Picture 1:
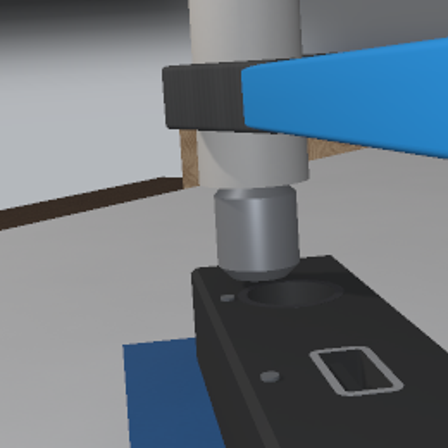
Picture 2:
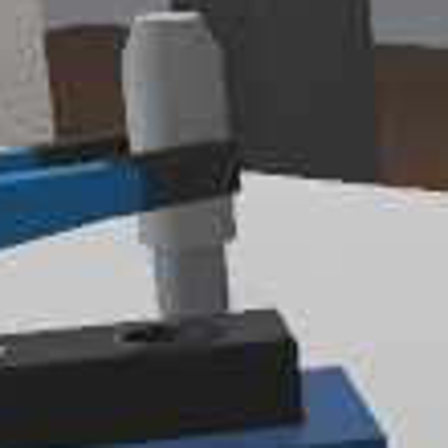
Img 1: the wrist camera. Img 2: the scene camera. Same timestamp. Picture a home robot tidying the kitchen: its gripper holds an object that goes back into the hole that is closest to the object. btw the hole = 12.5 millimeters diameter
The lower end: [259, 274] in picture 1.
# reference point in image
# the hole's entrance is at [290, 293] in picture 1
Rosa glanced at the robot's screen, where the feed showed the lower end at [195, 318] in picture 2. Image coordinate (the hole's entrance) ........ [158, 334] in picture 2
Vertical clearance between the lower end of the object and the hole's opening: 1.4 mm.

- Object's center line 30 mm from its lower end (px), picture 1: [248, 72]
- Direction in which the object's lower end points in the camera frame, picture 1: [0.06, 1.00, 0.02]
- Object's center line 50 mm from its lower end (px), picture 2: [168, 26]
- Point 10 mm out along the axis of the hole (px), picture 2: [151, 277]
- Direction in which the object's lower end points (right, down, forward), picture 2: [0.02, 0.94, 0.35]
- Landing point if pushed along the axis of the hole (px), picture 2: [196, 326]
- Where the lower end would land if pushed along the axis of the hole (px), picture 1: [260, 283]
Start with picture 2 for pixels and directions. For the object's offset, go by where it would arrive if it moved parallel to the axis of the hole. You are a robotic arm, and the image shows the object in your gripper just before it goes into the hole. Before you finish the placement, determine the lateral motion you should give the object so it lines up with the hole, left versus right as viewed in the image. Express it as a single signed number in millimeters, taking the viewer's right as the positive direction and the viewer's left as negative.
-7 mm
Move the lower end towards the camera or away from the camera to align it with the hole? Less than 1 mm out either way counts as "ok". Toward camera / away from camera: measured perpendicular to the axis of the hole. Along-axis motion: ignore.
Towards
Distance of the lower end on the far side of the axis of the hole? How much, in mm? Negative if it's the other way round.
4
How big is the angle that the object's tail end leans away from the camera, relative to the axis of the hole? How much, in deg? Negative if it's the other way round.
-0.7
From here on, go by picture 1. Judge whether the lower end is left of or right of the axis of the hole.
Left
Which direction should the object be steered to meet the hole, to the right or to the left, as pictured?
It should be steered to the right.
